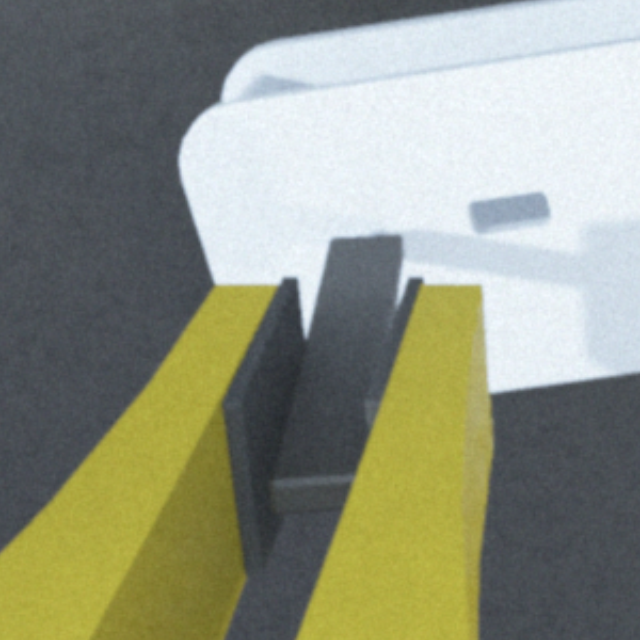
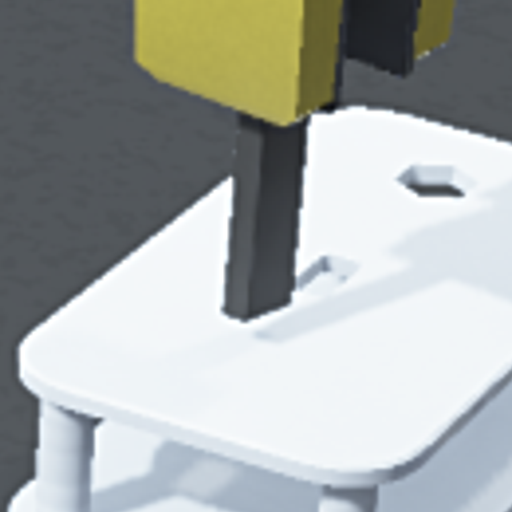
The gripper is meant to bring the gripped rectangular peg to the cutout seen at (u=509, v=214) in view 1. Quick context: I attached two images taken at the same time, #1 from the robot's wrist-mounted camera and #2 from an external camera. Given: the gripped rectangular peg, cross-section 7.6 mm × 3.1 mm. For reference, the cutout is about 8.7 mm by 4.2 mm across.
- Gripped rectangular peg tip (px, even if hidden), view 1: (367, 247)
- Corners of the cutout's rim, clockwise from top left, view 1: (465, 202), (546, 190), (553, 225), (474, 236)
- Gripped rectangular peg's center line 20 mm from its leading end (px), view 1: (350, 336)
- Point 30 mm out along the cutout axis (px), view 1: (472, 369)
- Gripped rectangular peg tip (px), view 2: (256, 312)
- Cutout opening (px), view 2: (325, 274)
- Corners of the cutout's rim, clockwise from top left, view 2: (285, 286), (326, 251), (366, 263), (325, 297)
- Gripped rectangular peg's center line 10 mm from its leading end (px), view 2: (266, 206)
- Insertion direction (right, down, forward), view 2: [-0.10, 0.89, 0.45]
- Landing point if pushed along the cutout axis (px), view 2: (254, 336)
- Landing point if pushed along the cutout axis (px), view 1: (371, 236)

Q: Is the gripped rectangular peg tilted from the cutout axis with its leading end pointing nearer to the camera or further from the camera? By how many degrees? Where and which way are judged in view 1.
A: 6 degrees further

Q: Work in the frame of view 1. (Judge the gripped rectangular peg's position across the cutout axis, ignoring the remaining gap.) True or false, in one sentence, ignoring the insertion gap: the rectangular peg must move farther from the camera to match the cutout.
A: False, it must not move farther from the camera.

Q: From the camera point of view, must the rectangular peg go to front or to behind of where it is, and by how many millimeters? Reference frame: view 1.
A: To front, 7.4 mm

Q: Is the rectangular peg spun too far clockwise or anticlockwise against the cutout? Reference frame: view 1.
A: clockwise

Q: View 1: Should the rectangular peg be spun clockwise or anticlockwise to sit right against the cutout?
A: anticlockwise

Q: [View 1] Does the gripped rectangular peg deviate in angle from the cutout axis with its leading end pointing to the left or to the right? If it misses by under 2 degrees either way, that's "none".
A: Left

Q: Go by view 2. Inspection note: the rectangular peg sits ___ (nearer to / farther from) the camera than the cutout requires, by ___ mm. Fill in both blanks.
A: Nearer to, 14.0 mm
